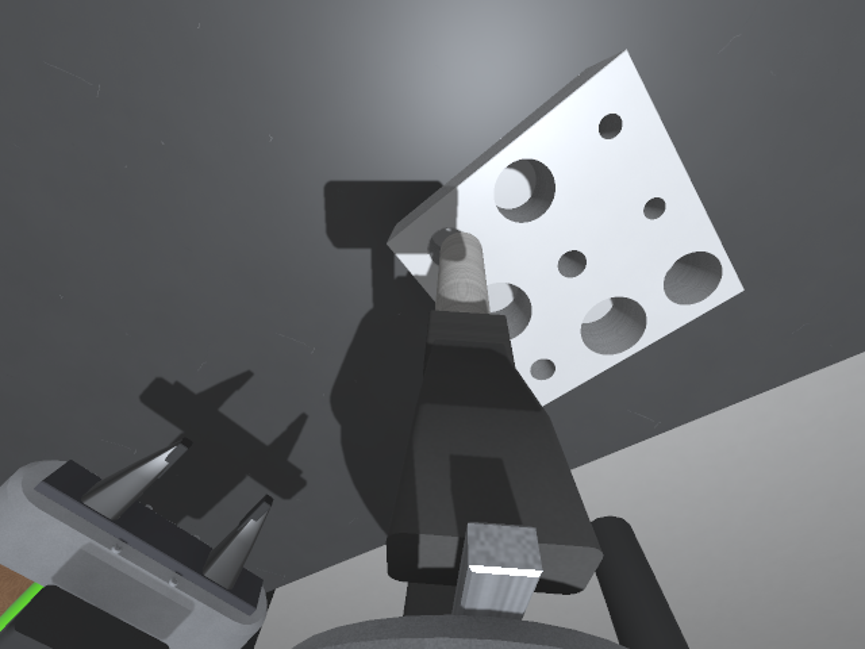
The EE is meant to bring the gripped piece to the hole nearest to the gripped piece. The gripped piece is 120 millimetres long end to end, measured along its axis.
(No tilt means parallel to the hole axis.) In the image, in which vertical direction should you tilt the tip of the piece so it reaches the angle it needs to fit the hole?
Down

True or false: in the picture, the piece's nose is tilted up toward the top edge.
True

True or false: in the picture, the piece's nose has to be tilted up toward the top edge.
False

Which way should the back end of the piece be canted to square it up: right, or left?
It should be canted right.

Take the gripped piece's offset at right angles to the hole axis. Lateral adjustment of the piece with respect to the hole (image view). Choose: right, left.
Left

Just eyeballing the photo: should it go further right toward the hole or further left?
It should go further left.

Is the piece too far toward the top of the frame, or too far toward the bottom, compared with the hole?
Too far toward the top

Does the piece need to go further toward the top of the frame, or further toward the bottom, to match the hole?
Further toward the bottom
